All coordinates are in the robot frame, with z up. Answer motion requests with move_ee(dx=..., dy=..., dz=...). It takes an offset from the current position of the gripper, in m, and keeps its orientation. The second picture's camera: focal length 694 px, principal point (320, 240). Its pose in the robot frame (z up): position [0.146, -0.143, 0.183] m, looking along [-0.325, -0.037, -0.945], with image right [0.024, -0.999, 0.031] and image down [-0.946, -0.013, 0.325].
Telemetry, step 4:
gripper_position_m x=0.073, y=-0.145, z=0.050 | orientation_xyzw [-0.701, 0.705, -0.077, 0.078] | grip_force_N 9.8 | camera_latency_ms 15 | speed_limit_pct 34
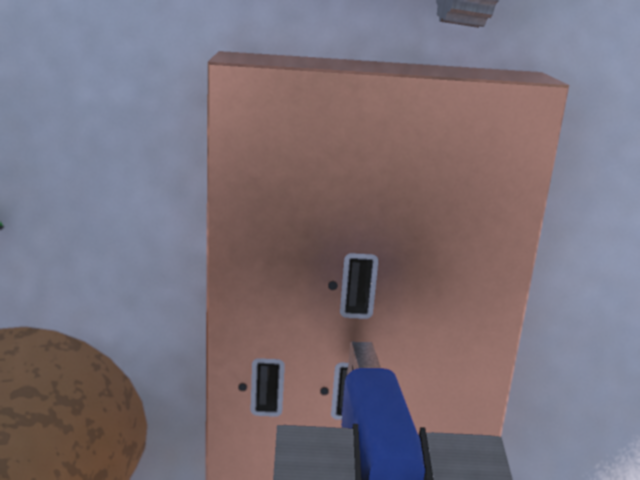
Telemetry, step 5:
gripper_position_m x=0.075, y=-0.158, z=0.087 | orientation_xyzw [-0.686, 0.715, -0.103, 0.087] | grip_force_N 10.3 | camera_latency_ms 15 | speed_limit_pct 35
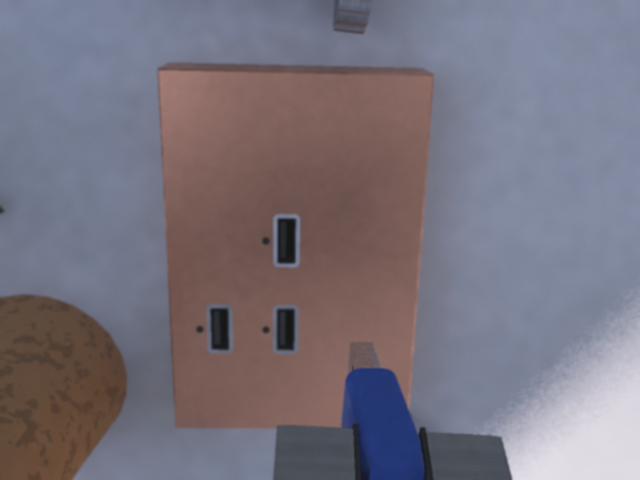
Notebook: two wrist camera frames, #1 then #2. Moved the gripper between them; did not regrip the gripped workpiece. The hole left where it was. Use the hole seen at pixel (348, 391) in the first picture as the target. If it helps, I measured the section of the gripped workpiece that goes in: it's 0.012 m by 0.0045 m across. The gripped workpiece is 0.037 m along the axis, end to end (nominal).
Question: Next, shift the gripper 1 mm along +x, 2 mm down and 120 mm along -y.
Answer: move_ee(dx=0.001, dy=-0.120, dz=-0.002)
